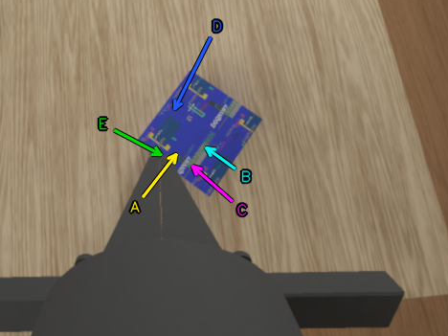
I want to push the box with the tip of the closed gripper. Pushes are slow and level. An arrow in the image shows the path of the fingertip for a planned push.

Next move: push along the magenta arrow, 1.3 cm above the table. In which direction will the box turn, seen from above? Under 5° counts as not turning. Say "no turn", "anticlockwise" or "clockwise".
clockwise
